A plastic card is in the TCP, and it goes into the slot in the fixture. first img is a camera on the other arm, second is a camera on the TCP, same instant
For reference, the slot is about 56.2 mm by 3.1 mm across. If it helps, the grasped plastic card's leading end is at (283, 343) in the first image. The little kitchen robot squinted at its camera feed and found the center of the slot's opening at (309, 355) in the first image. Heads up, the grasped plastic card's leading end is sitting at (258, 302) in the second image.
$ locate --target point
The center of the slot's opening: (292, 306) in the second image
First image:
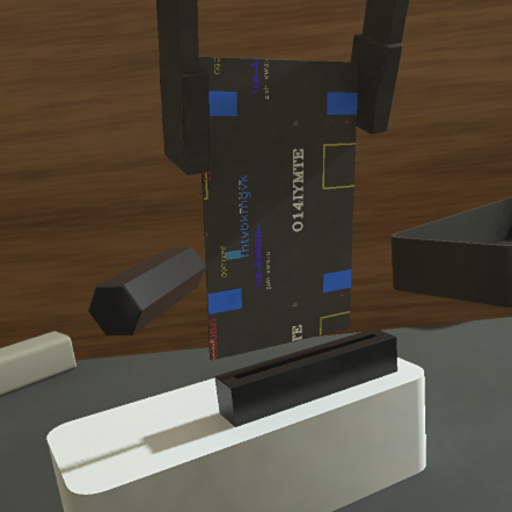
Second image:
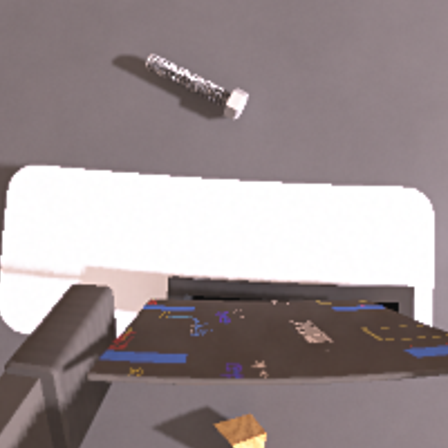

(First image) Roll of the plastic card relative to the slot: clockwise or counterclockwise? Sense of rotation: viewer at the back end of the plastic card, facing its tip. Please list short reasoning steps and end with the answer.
Across its tip, its midline runs from (214, 359) to (345, 329)
Matched to the slot, that would run from (212, 358) to (347, 330)
So it's rolled about 2° counterclockwise
Final answer: Counterclockwise
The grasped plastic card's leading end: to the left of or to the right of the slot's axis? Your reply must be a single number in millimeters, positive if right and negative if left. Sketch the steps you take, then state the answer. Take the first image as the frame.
Tip at (283, 343), slot at (309, 355)
Gap along the axis ≈ 6.2 mm
Pushed straight in, it lands at (285, 360)
Its miss has a component of 24.2 px left
Scale that way ≈ 2.99 px/mm
Offset = 24.2 / 2.99 = 8.1 mm
Final answer: -8.1
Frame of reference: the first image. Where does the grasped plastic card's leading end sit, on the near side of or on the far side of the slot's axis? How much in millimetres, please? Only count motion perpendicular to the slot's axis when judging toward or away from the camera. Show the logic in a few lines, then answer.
Tip at (283, 343), slot at (309, 355)
Gap along the axis ≈ 6.2 mm
Pushed straight in, it lands at (285, 360)
Its miss has a component of 3.9 px to the near side
Scale that way ≈ 1.11 px/mm
Offset = 3.9 / 1.11 = 3.5 mm
Final answer: Near side, 3.5 mm
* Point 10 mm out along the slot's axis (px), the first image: (307, 327)
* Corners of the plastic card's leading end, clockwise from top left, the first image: (213, 359), (344, 328), (346, 329), (215, 360)
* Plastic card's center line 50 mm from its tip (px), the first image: (283, 188)
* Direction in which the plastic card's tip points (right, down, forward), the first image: [0.01, 0.95, 0.32]
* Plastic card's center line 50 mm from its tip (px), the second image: (281, 334)
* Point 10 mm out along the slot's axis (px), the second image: (294, 309)
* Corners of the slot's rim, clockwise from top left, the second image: (184, 294), (398, 302), (398, 313), (183, 306)
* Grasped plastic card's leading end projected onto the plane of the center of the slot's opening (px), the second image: (258, 301)
